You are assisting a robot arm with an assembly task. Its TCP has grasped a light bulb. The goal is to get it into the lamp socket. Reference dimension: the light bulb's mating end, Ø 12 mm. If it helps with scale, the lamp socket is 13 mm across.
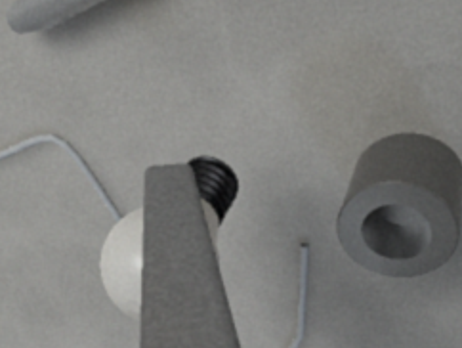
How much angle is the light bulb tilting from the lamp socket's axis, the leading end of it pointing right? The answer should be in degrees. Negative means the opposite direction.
1
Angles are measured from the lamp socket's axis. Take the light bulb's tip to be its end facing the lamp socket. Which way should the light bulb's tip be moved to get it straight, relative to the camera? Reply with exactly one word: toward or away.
away
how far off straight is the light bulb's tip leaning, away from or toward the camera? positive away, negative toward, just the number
-5°
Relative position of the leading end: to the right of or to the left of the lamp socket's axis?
left
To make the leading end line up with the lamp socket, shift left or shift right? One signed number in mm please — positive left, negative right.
-36.7
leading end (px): (212, 179)
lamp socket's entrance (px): (395, 232)
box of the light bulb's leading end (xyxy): [185, 155, 239, 202]
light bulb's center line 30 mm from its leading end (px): (148, 284)
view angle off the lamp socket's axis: 36 degrees
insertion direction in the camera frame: [0.37, -0.62, 0.70]
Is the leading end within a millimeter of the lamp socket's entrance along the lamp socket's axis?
no
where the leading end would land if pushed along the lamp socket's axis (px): (218, 168)
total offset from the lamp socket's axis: 36.7 mm
